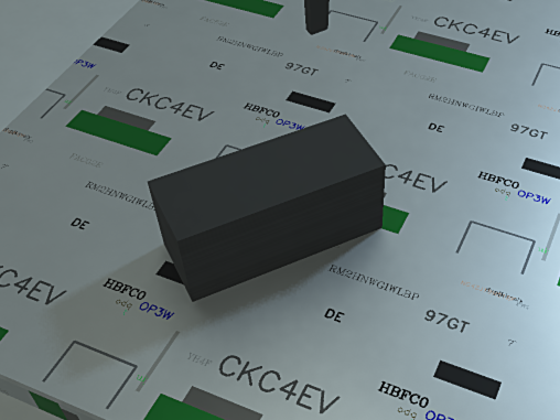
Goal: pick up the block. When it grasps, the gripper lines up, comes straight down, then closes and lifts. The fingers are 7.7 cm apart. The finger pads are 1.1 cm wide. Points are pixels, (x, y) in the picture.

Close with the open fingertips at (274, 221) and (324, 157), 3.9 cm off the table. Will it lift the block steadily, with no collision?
No.
